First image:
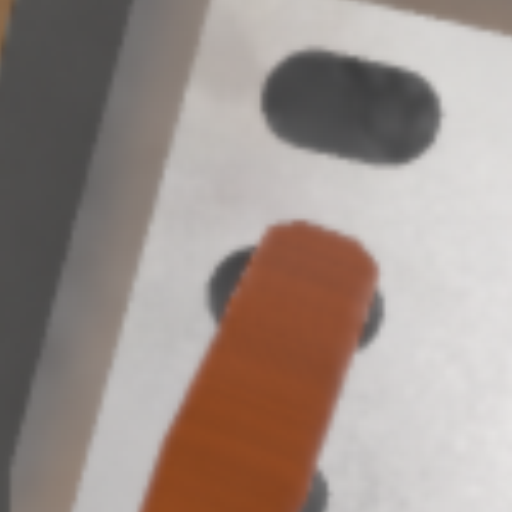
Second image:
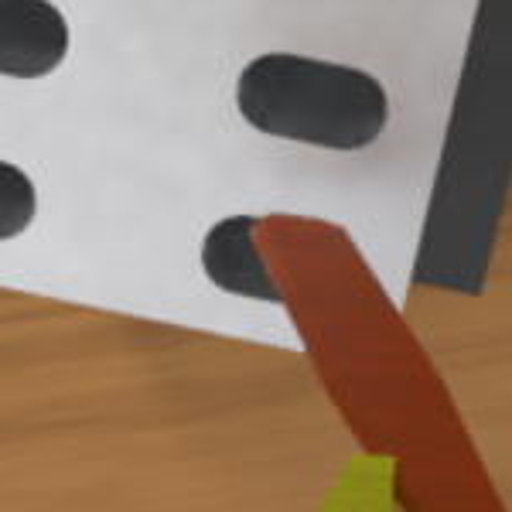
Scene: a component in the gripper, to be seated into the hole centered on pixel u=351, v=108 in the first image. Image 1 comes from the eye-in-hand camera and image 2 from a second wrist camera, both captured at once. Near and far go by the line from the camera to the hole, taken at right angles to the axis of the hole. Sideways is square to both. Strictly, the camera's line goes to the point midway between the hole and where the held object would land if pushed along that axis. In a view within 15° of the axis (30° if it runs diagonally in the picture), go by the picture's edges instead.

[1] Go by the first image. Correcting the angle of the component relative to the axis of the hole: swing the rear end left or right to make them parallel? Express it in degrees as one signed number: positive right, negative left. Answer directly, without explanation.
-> 17.3

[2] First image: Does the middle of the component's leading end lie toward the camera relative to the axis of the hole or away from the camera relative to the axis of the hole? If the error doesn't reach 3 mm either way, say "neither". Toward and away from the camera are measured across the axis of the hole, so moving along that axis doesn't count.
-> away

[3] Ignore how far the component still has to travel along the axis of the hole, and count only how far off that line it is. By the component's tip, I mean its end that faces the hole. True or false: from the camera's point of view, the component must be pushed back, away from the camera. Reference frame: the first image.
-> False

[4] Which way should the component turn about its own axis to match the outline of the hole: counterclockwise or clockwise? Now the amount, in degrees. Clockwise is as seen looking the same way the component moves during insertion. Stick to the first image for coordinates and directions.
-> counterclockwise, 0.6 degrees

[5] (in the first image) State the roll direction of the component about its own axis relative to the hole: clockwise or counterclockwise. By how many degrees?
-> clockwise, 0.6 degrees
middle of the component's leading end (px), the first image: [327, 239]
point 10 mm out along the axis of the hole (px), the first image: [369, 142]
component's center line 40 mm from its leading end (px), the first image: [241, 449]
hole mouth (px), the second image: [275, 262]
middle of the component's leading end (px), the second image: [293, 223]
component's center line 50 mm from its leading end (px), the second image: [405, 421]
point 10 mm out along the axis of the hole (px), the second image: [263, 298]
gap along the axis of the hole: 10.5 mm
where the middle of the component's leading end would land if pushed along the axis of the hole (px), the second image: [304, 189]
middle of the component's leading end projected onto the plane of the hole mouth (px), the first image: [310, 198]

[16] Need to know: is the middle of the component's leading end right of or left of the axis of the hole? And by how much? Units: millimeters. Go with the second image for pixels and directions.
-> right, 0.6 mm
